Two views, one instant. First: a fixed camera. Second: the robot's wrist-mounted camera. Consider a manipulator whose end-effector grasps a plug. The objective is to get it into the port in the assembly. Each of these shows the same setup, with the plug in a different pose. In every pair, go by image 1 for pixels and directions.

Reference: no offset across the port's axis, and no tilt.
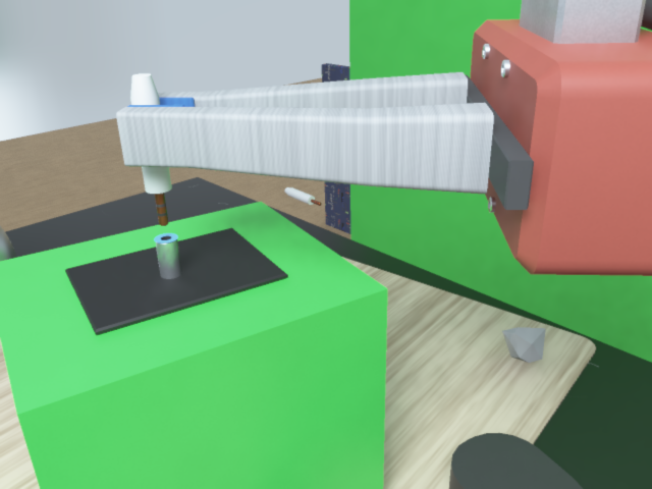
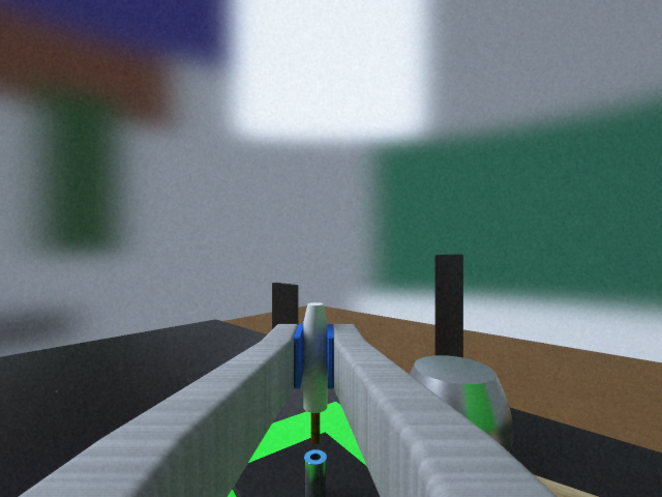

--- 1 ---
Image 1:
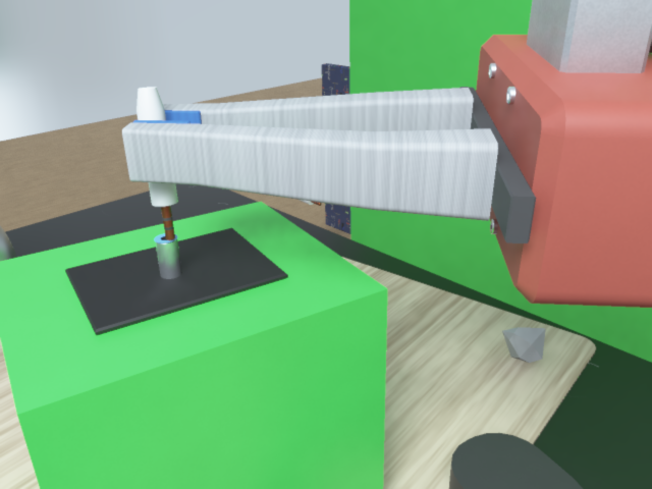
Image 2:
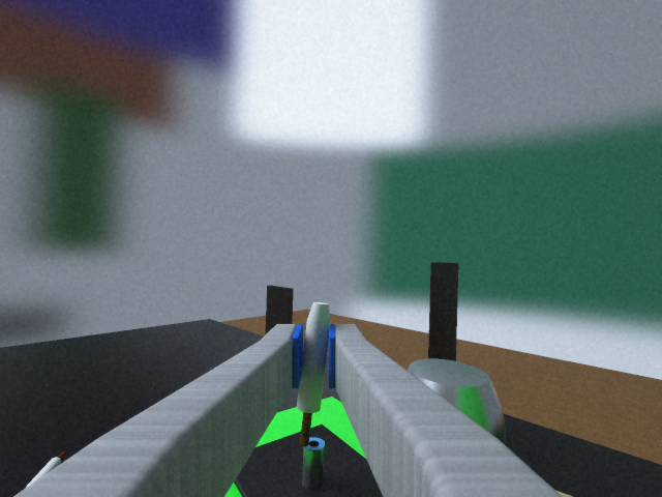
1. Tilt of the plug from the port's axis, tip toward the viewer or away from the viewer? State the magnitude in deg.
5° toward
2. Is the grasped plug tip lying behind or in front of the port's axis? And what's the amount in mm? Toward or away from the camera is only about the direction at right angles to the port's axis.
4.6 mm in front
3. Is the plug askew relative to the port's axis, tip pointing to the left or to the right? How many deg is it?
0°
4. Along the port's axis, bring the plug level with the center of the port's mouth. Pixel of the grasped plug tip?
(171, 242)
